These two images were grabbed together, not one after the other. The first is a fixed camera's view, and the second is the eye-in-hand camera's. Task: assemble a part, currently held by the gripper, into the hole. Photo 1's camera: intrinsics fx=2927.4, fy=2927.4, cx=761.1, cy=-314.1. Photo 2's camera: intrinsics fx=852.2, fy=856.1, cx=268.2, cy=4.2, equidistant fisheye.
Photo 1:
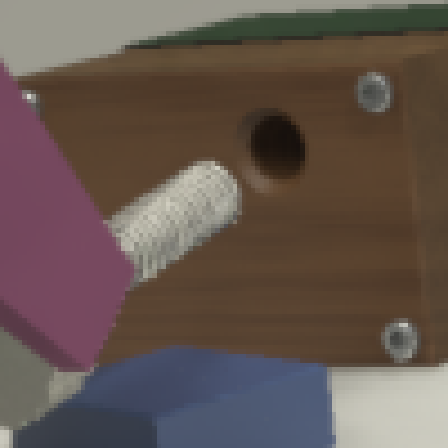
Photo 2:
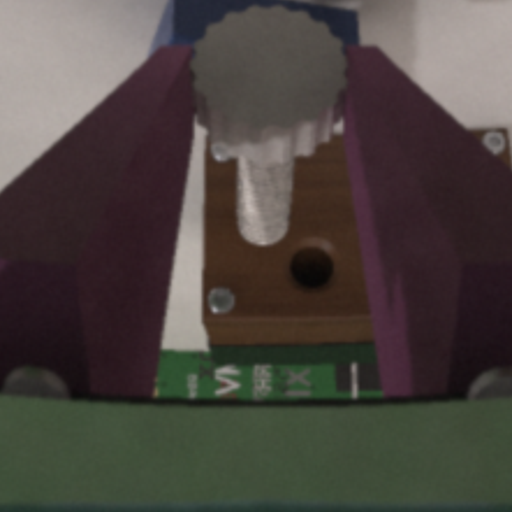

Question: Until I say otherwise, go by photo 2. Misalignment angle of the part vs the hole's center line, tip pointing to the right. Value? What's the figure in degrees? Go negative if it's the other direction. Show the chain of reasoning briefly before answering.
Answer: Tip at (263, 223)
50 mm back along its center line: (268, 96)
If it were straight, that would be at (260, 140)
The difference has a component of 7.7 px to the right
At about 5.39 px/mm, that's 7.7 / 5.39 = 1.4 mm
Its rear end leans asin(1.4 / 50) = 2° that way, so its tip points to the left
Final answer: -2

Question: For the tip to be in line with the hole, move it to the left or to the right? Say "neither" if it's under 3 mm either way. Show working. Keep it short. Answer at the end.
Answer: Tip at (263, 223), hole at (312, 265)
Gap along the axis ≈ 35.0 mm
Pushed straight in, it lands at (264, 261)
Its miss has a component of 47.9 px to the left
Scale that way ≈ 3.66 px/mm
Offset = 47.9 / 3.66 = 13.1 mm
Final answer: Right

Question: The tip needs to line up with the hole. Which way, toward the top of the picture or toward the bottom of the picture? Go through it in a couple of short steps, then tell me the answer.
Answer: Tip at (263, 223), hole at (312, 265)
Gap along the axis ≈ 35.0 mm
Pushed straight in, it lands at (264, 261)
Its miss has a component of 3.6 px toward the top of the picture
Scale that way ≈ 3.5 px/mm
Offset = 3.6 / 3.5 = 1.0 mm
Final answer: Down

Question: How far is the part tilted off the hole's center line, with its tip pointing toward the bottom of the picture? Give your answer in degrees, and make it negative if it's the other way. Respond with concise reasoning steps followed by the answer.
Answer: Tip at (263, 223)
50 mm back along its center line: (268, 96)
If it were straight, that would be at (260, 140)
The difference has a component of 46.1 px toward the top of the picture
At about 4.91 px/mm, that's 46.1 / 4.91 = 9.4 mm
Its rear end leans asin(9.4 / 50) = 11° that way, so its tip points toward the bottom of the picture
Final answer: 11
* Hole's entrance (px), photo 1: (270, 151)
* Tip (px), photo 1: (213, 194)
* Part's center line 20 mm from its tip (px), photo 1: (140, 241)
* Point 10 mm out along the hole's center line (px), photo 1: (237, 161)
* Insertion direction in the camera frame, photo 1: [0.44, -0.04, 0.90]
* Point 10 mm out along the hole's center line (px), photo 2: (313, 255)
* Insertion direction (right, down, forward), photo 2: [0.00, 0.53, 0.85]
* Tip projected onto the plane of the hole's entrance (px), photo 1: (330, 155)
